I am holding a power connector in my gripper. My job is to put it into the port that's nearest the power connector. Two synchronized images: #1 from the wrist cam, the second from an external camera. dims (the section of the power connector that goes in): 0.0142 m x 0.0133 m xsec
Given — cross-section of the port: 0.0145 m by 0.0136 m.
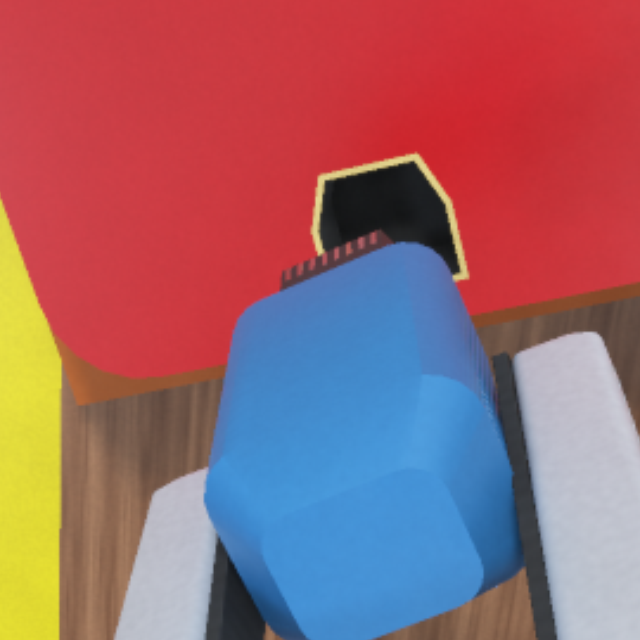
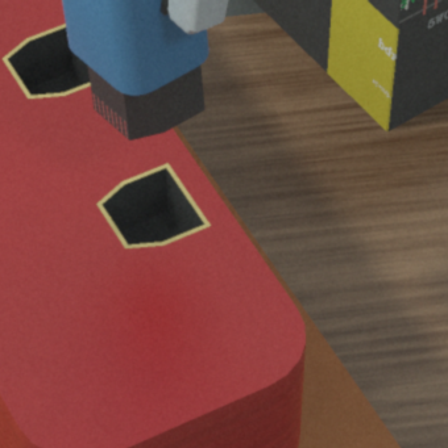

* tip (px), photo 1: [359, 311]
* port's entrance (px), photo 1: [384, 229]
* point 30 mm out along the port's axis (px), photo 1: [354, 329]
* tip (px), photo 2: [145, 107]
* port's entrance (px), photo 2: [150, 210]
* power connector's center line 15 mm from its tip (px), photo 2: [136, 33]
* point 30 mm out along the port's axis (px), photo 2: [144, 87]
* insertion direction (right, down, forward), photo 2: [0.02, 0.53, 0.85]
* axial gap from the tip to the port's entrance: 25 mm
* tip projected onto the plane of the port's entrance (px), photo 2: [150, 210]
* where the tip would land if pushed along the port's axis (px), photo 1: [383, 229]

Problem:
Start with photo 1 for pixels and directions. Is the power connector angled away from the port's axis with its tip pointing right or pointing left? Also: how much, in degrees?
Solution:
6° left

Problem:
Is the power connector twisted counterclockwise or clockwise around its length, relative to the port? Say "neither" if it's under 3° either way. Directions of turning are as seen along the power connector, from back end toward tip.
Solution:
counterclockwise

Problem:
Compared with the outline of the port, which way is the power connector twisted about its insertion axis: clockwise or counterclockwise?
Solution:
It's twisted counterclockwise.

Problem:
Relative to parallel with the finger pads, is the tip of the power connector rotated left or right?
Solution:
left

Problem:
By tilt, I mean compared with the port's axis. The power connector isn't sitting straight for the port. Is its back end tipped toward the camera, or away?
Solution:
Toward

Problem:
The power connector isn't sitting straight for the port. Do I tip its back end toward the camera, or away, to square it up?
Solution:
Away
